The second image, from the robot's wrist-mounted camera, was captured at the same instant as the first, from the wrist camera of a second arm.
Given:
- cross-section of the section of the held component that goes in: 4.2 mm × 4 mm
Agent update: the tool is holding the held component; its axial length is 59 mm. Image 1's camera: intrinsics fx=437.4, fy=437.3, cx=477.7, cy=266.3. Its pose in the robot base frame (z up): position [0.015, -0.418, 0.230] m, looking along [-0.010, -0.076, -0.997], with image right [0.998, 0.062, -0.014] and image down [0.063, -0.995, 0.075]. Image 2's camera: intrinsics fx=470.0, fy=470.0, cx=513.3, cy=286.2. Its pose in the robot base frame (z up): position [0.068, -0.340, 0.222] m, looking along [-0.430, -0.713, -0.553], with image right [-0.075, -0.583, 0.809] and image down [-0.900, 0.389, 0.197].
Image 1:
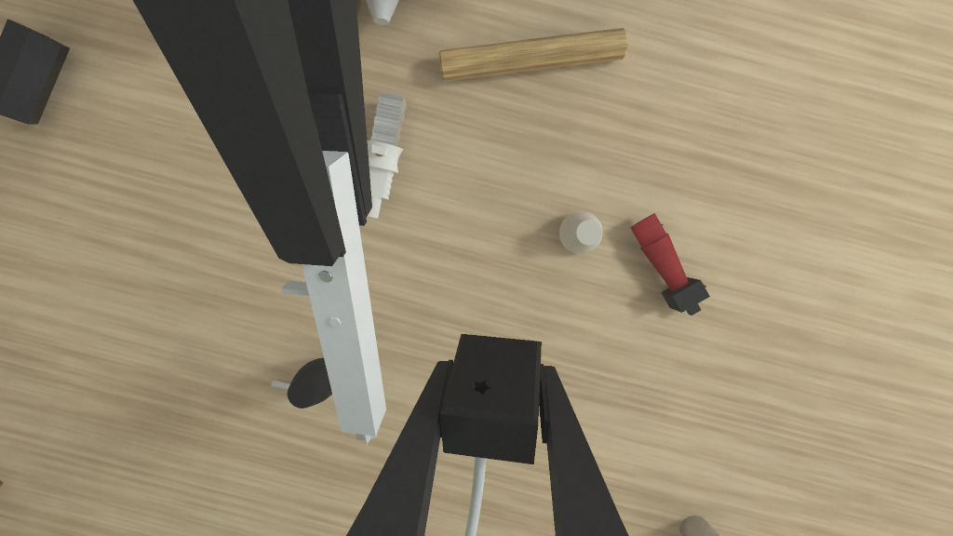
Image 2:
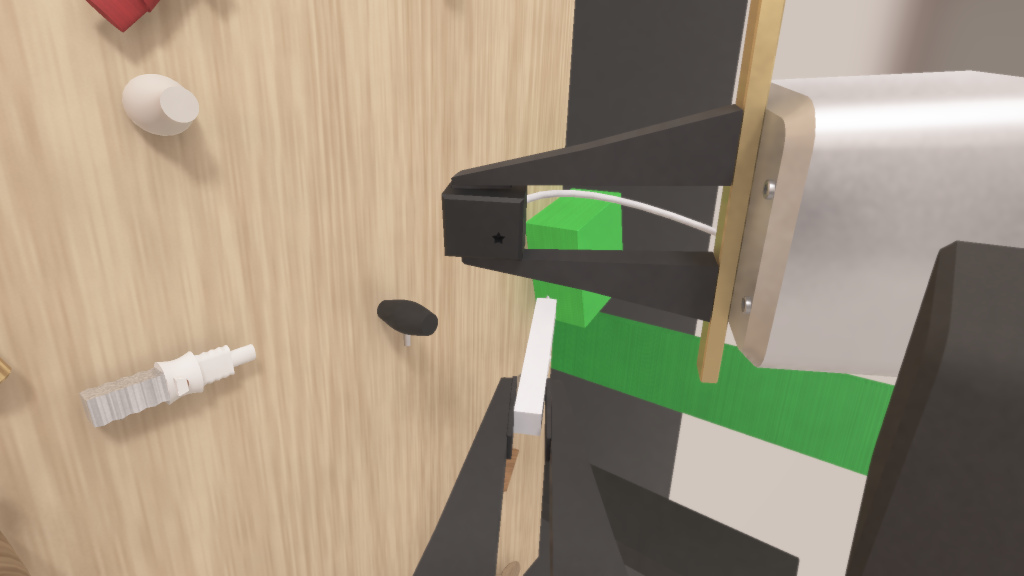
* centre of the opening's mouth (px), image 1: (481, 387)
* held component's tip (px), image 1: (367, 435)
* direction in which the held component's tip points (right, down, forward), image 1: [-0.01, 0.85, 0.52]
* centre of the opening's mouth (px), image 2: (498, 238)
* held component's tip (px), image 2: (547, 300)
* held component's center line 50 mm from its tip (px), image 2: (531, 398)
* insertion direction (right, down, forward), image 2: [0.11, -0.48, 0.87]
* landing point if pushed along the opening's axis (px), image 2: (547, 298)
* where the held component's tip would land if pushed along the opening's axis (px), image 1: (368, 440)
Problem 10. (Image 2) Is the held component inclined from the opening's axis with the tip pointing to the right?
yes
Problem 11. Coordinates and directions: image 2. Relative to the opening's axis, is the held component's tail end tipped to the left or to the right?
left
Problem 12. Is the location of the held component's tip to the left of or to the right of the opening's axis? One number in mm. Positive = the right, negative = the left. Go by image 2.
20.2
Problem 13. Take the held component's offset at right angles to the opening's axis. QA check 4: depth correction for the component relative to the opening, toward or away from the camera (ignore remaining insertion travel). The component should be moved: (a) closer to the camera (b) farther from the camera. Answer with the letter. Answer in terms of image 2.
a
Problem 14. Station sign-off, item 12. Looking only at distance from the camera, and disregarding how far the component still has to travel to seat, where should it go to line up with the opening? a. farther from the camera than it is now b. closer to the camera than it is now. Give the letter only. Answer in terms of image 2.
b
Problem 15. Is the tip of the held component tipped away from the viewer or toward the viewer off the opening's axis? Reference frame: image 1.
toward
